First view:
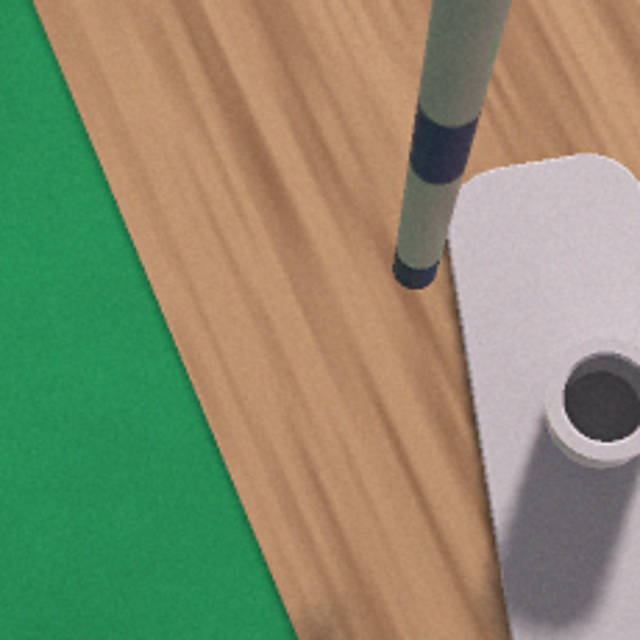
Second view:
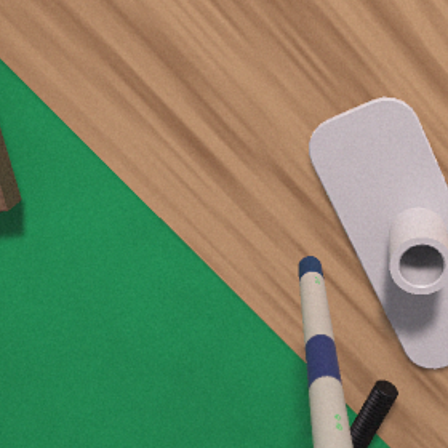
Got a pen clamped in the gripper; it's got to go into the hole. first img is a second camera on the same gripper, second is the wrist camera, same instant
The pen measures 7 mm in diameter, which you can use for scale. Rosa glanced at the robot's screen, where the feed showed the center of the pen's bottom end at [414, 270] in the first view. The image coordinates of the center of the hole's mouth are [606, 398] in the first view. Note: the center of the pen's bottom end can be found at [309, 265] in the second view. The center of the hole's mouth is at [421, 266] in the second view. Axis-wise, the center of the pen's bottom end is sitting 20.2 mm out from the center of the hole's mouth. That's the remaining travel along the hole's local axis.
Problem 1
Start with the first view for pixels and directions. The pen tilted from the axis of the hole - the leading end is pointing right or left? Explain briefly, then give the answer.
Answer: Leading end at [414, 270]
50 mm back along its center line: [436, 164]
If it were straight, that would be at [372, 186]
The difference has a component of 63.0 px right
At about 8.2 px/mm, that's 63.0 / 8.2 = 7.7 mm
Its rear end leans asin(7.7 / 50) = 9° that way, so its leading end points left
Answer: Left
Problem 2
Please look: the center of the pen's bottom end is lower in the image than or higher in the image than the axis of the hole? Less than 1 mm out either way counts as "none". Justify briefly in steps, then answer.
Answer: Leading end at [414, 270], hole at [606, 398]
Gap along the axis ≈ 20.2 mm
Pushed straight in, it lands at [426, 293]
Its miss has a component of 105.4 px up in the image
Scale that way ≈ 5.77 px/mm
Offset = 105.4 / 5.77 = 18.3 mm
Answer: Higher
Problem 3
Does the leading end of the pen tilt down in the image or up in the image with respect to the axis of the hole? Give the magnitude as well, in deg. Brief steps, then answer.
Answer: Leading end at [414, 270]
50 mm back along its center line: [436, 164]
If it were straight, that would be at [372, 186]
The difference has a component of 22.9 px up in the image
At about 7.91 px/mm, that's 22.9 / 7.91 = 2.9 mm
Its rear end leans asin(2.9 / 50) = 3° that way, so its leading end points down in the image
Answer: 3 degrees down
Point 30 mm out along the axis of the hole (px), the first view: [615, 376]
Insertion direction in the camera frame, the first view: [0.04, 0.24, 0.97]
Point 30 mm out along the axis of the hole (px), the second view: [427, 313]
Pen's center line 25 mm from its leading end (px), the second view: [314, 299]
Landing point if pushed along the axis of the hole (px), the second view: [315, 237]
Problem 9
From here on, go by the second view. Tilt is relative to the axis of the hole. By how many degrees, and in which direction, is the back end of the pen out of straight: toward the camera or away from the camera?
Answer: 6°, toward the camera
